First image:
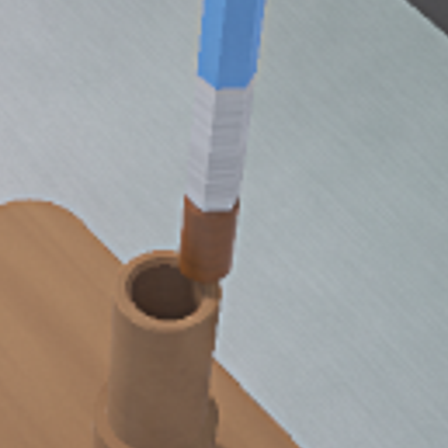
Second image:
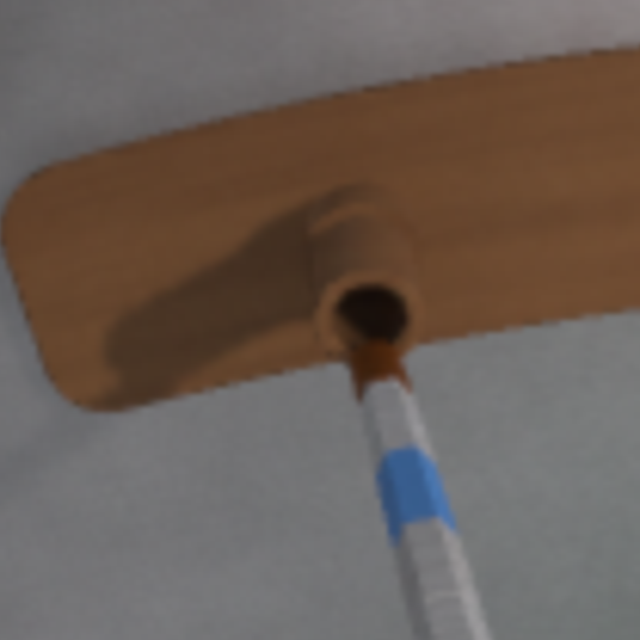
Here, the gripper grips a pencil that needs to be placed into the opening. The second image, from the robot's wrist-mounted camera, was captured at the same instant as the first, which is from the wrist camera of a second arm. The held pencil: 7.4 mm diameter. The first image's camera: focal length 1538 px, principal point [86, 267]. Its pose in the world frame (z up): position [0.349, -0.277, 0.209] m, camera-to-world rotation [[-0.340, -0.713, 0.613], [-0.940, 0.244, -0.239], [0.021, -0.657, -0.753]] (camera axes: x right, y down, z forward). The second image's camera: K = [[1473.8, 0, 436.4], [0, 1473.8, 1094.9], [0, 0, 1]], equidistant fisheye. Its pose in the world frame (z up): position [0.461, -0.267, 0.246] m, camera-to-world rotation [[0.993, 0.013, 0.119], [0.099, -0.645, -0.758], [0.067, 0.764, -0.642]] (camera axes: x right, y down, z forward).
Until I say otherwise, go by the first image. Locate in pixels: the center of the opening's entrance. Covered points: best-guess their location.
[167, 288]
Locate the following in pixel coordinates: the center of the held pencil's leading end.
[204, 269]
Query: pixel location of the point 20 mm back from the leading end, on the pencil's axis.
[217, 157]
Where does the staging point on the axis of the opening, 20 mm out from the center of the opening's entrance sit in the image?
[177, 186]
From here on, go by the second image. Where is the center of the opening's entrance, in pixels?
[368, 321]
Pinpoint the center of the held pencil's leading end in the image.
[374, 361]
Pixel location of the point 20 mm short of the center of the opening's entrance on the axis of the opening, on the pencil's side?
[373, 373]
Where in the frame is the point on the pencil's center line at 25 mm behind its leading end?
[396, 440]
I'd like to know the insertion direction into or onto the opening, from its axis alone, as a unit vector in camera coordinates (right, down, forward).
[-0.07, -0.76, 0.64]
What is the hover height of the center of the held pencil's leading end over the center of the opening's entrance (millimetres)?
0.4
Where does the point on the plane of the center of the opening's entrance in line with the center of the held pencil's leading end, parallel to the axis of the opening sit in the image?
[374, 360]
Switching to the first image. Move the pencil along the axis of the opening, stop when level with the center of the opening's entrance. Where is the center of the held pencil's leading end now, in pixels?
[204, 271]
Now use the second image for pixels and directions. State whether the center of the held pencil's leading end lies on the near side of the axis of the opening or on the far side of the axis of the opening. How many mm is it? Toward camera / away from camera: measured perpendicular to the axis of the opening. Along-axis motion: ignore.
6.1 mm to the far side
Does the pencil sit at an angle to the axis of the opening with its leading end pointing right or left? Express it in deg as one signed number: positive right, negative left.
-4
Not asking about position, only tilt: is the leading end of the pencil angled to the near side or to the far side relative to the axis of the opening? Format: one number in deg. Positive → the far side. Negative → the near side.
-3
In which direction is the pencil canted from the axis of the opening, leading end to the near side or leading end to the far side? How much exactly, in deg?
3 degrees to the near side
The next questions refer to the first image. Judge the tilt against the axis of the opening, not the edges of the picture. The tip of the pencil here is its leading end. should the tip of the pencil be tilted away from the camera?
yes
